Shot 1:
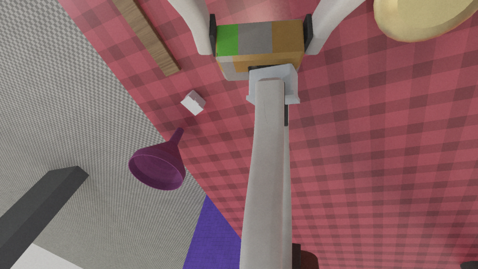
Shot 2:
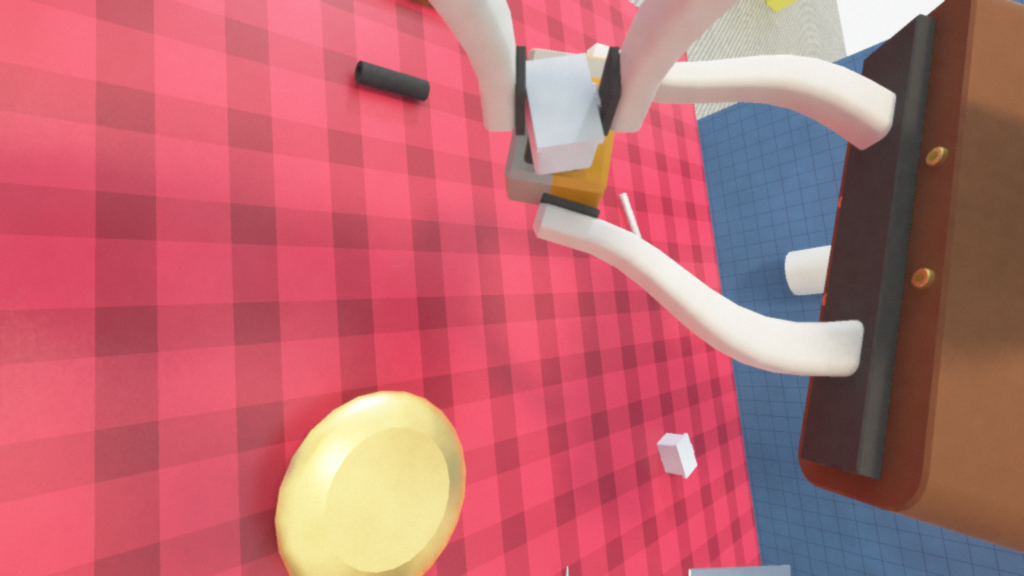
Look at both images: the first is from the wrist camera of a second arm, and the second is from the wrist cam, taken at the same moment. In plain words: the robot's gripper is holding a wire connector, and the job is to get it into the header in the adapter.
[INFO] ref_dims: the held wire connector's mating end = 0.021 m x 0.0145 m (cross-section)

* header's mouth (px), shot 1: x=269, y=71
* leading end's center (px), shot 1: x=273, y=72
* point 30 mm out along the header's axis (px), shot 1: x=271, y=131
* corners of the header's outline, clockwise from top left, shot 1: x=247, y=66, x=293, y=63, x=290, y=76, x=249, y=78
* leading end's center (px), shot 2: x=556, y=135
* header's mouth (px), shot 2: x=558, y=129
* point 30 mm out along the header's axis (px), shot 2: x=568, y=49
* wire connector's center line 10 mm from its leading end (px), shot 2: x=560, y=111
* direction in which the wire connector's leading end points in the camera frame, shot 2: [0.01, 0.25, 0.97]
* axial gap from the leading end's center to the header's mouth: 0.6 mm
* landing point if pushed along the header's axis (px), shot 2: x=556, y=136
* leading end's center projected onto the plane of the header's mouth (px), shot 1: x=273, y=71
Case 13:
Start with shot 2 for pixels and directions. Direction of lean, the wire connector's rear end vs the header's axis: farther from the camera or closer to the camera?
farther
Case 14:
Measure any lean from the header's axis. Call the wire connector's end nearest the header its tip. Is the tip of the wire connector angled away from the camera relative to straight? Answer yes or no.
no
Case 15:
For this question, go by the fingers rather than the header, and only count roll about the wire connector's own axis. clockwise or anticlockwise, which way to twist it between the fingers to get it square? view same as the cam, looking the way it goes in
clockwise
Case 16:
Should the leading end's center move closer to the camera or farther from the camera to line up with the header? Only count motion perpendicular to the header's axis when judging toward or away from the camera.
farther
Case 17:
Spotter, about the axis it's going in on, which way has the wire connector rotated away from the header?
Counterclockwise
